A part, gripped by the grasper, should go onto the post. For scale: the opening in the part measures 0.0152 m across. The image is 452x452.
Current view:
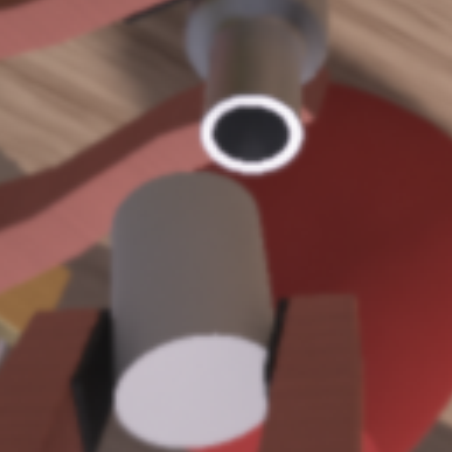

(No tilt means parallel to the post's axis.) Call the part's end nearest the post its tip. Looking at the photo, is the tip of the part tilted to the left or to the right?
To the left.

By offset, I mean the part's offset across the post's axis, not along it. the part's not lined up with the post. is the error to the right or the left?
to the left
